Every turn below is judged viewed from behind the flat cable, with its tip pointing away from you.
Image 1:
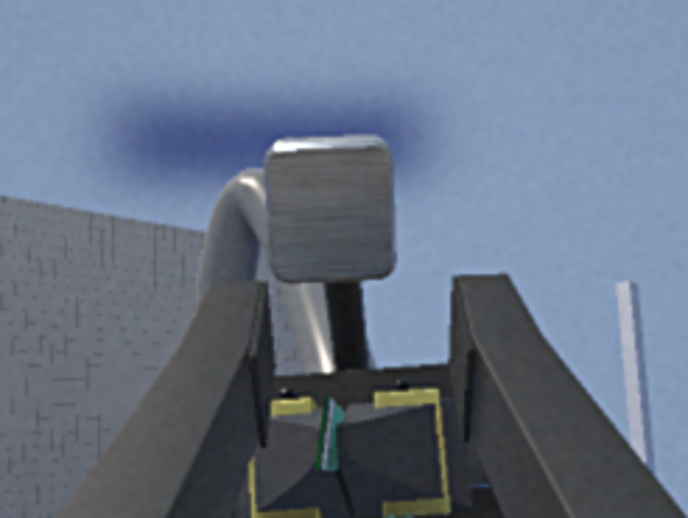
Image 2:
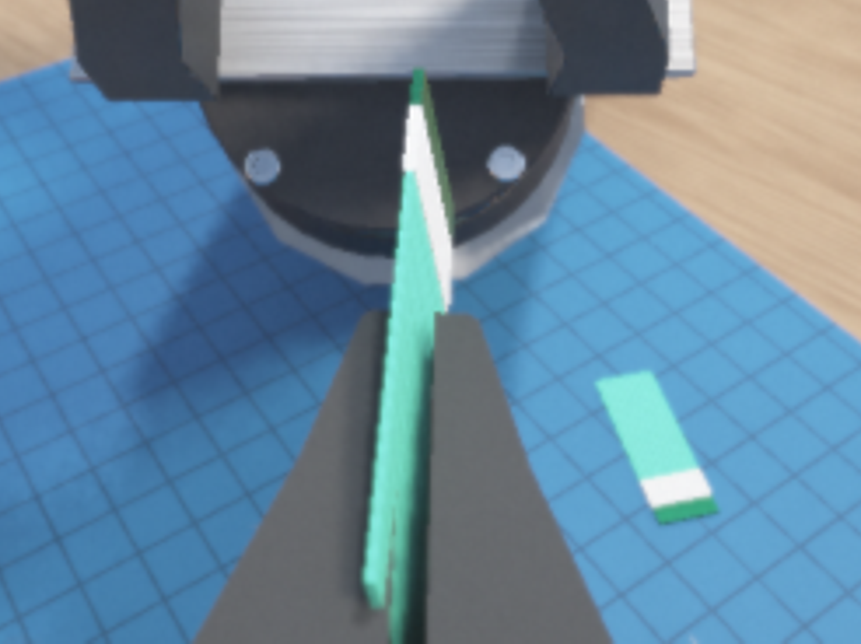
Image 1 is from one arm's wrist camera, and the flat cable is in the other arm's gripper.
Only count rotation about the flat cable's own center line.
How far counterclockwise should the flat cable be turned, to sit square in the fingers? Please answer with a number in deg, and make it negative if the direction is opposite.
-11
